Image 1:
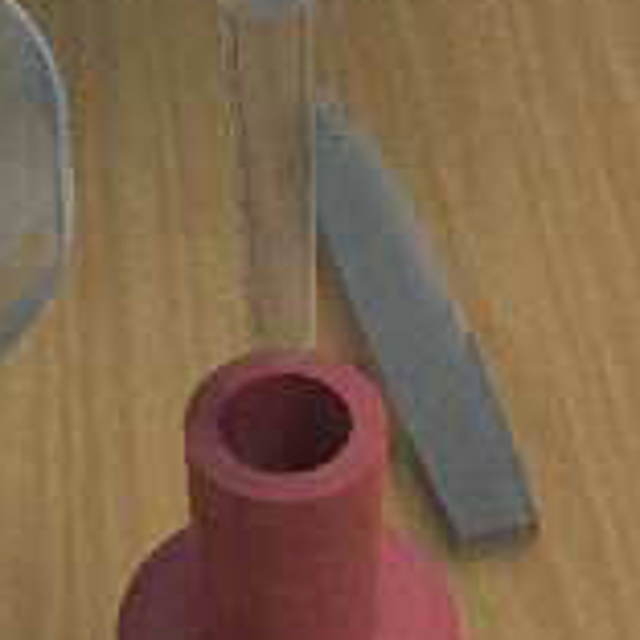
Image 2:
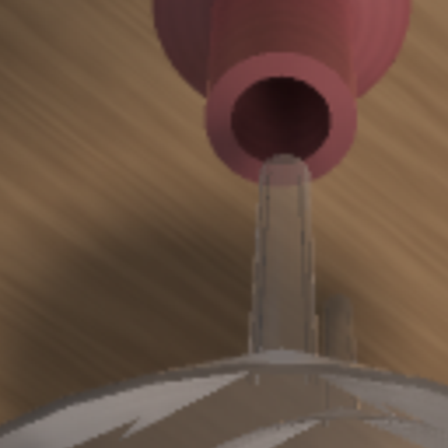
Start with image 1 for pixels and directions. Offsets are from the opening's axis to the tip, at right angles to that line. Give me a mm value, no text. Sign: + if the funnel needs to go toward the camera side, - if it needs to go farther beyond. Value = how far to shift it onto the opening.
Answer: -0.8
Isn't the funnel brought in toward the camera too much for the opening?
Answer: Yes
